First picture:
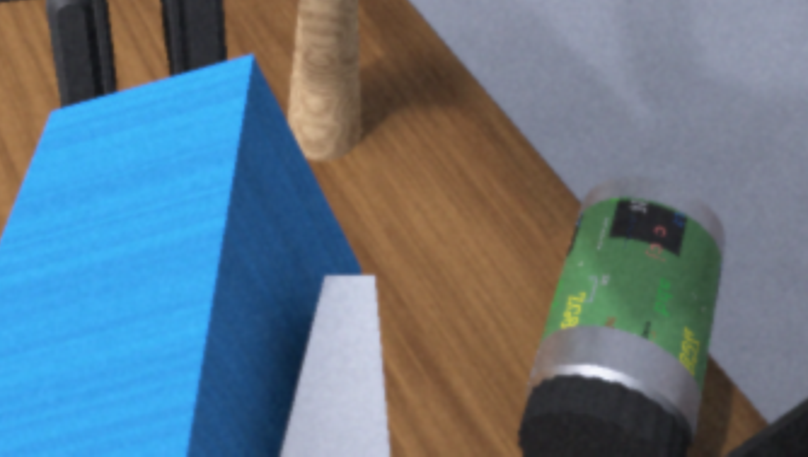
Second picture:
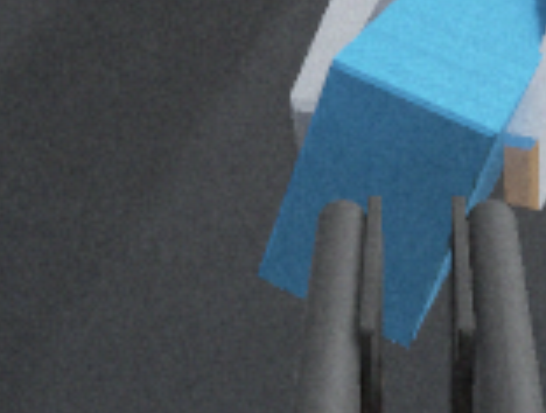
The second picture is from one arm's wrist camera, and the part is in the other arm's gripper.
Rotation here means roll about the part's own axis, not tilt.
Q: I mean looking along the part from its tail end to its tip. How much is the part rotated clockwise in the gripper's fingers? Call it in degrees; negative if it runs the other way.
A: -17
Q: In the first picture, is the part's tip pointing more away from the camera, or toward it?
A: Away
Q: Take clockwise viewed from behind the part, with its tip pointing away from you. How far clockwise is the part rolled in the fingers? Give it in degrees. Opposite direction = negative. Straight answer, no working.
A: -17
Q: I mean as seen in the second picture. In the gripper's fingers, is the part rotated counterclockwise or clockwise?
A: Clockwise
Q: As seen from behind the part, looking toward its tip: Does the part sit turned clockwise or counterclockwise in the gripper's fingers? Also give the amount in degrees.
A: Counterclockwise, 17 degrees
